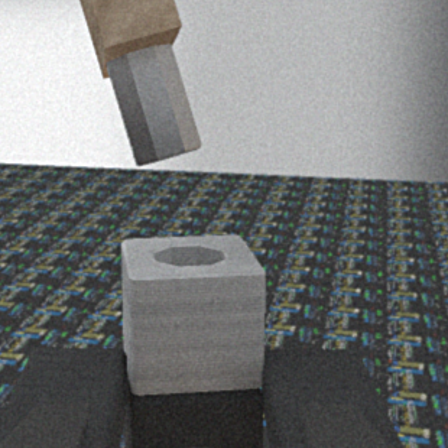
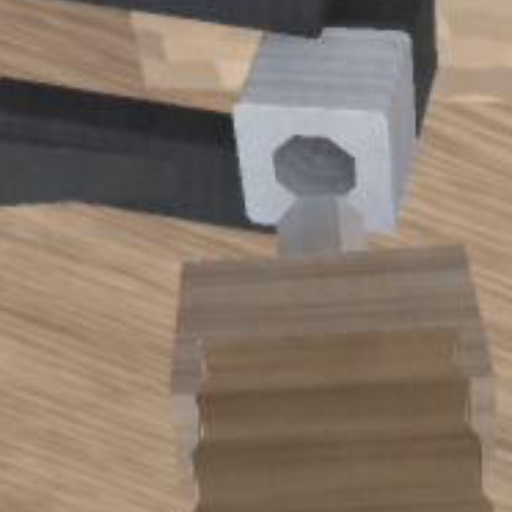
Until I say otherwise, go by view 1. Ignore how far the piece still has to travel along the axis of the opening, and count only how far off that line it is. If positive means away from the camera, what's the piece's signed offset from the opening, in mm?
+3.0 mm

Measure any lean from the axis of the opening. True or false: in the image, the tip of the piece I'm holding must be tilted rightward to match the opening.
False

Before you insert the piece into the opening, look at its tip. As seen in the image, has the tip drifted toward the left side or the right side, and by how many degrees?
The right side, 16.4 degrees

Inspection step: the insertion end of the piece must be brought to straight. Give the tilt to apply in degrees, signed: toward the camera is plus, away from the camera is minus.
-12.8°

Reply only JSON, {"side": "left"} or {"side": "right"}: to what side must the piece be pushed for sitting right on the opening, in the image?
{"side": "right"}

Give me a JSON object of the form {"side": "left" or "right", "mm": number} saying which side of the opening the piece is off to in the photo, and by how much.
{"side": "left", "mm": 2.3}

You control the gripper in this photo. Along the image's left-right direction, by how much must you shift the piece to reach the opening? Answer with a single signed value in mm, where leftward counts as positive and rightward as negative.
-2.3 mm
